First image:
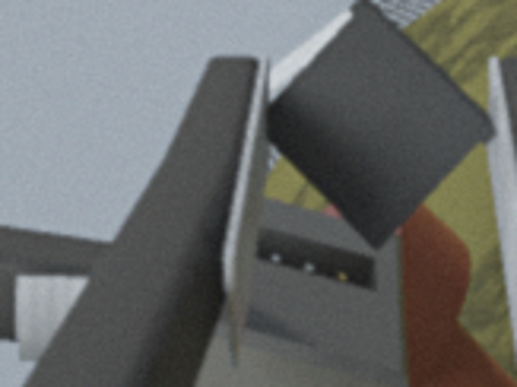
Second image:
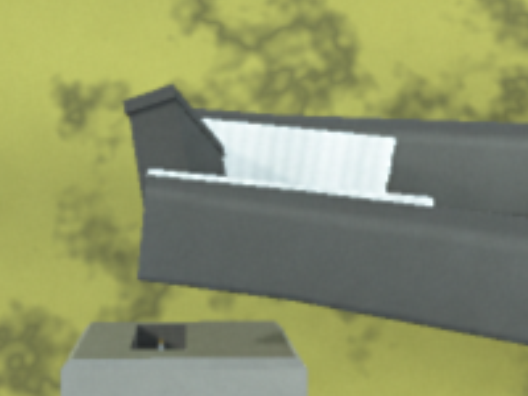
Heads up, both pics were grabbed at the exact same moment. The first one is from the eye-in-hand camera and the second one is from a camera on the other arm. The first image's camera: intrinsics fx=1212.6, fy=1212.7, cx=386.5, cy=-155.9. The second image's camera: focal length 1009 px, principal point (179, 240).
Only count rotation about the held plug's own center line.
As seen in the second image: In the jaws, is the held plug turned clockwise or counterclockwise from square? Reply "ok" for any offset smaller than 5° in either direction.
Counterclockwise
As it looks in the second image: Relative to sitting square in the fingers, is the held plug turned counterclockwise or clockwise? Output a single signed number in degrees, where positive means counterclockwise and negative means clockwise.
11
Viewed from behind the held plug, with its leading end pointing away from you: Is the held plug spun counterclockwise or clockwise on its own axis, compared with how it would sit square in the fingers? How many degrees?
Clockwise, 11°
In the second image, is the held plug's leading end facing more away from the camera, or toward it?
Toward
